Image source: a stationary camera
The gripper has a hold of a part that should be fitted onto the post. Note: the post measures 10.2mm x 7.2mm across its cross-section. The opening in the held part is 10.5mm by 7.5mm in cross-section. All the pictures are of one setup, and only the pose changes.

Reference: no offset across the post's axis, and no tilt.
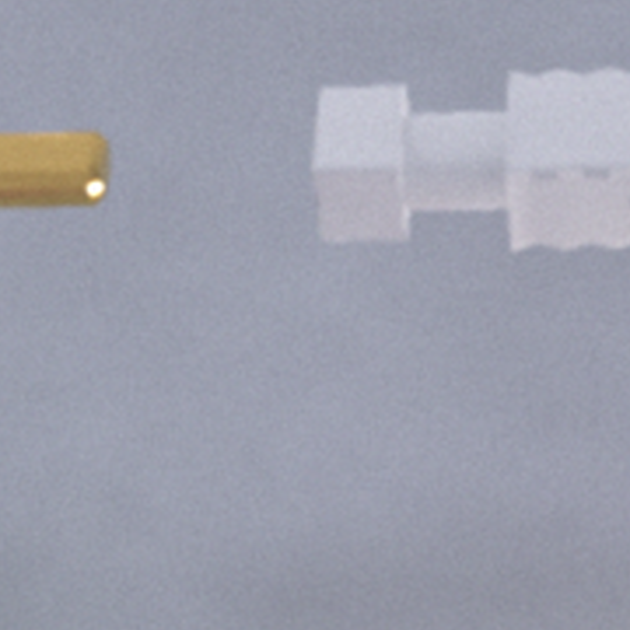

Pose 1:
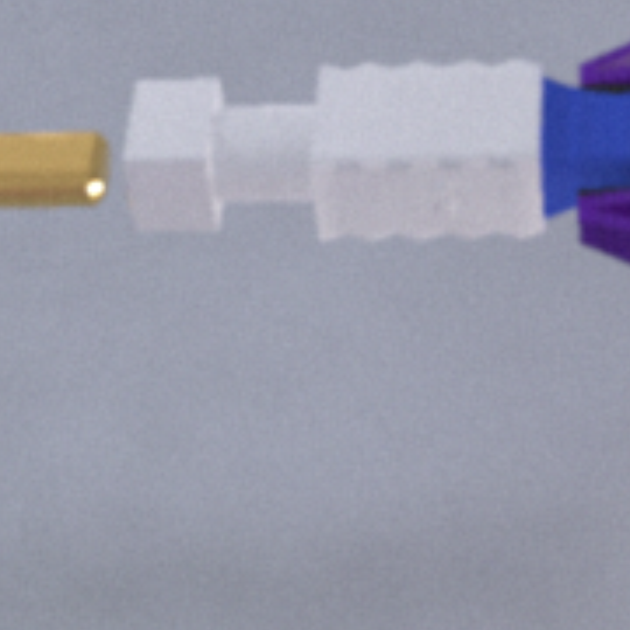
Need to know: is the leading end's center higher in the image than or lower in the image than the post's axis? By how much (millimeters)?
1 mm higher

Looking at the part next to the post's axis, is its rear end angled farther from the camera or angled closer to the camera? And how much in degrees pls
0°

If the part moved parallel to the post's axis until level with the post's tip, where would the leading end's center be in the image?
(108, 156)

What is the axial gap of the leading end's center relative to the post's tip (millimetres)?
3

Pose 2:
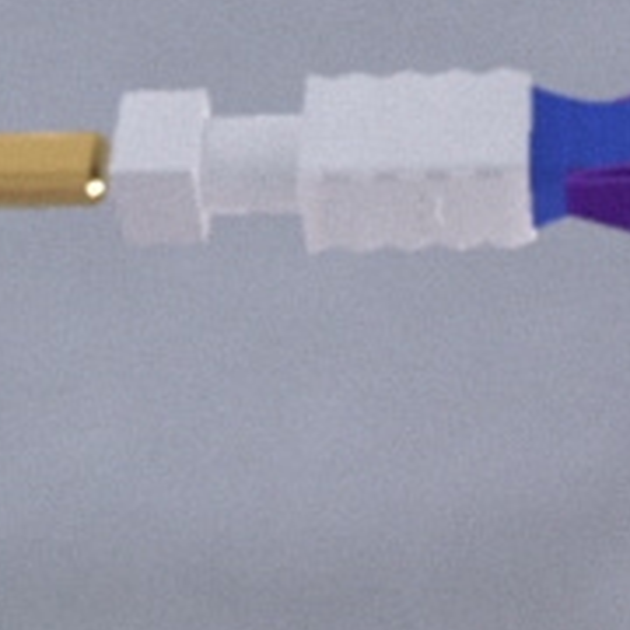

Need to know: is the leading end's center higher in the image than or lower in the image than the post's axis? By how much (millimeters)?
0 mm

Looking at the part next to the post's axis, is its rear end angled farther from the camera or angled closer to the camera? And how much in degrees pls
0°

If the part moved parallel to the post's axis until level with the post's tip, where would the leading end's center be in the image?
(105, 168)

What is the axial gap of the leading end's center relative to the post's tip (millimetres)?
2

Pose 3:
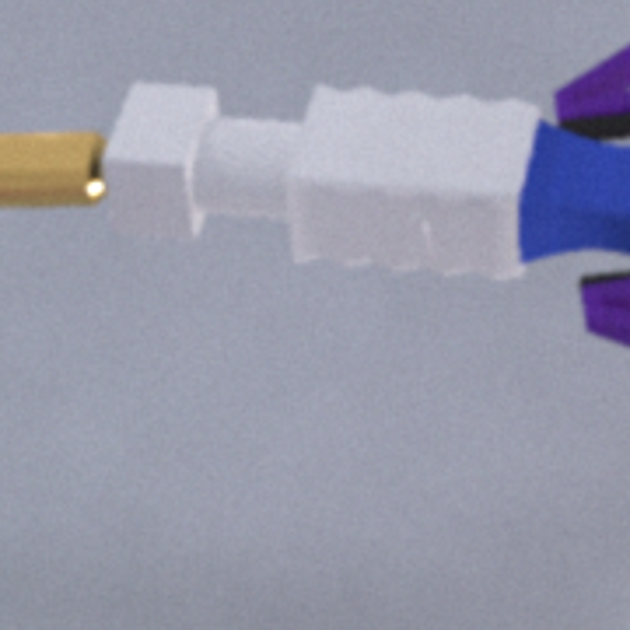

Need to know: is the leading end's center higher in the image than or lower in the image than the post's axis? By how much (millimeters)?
1 mm higher

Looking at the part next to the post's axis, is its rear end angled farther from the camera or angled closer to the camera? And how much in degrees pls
5° closer

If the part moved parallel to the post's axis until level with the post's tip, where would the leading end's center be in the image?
(102, 157)

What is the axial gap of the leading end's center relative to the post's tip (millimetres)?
3

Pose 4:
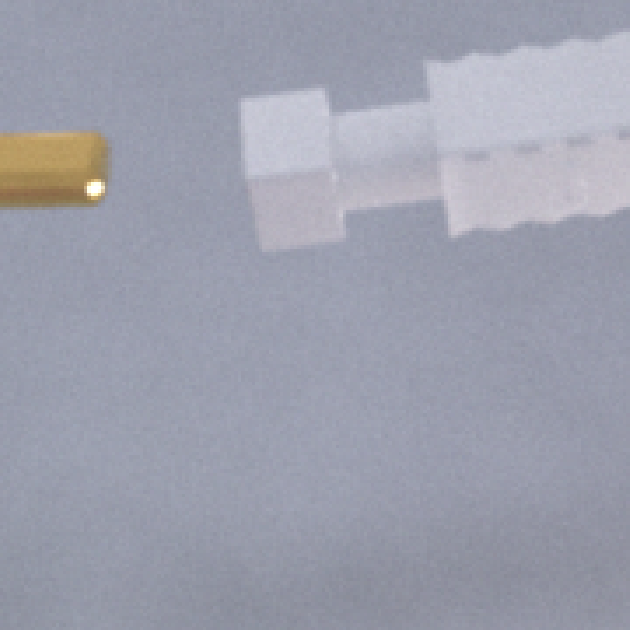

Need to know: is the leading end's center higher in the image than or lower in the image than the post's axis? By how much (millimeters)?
1 mm lower

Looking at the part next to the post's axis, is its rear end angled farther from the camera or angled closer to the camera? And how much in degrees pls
4° farther

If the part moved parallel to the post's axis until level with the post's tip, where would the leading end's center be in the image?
(103, 178)

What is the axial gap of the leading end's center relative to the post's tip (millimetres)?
18

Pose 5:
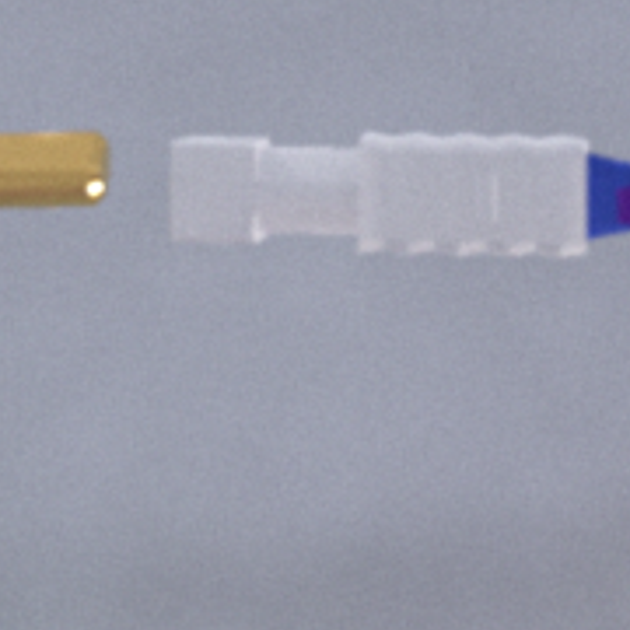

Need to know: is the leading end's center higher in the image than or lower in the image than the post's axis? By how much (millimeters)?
3 mm lower

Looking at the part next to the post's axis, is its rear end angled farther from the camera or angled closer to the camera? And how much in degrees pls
2° farther

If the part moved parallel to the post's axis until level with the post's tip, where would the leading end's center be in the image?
(112, 189)

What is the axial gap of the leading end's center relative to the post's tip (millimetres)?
8

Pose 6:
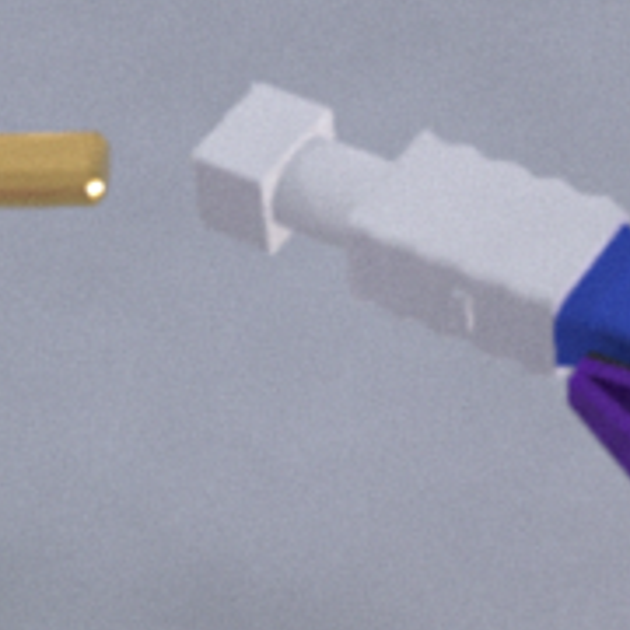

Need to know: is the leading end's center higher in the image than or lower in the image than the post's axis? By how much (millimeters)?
2 mm higher

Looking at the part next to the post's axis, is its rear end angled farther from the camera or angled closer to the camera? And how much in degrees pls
21° closer

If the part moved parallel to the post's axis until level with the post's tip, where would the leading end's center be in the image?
(103, 156)

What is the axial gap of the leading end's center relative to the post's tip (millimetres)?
16
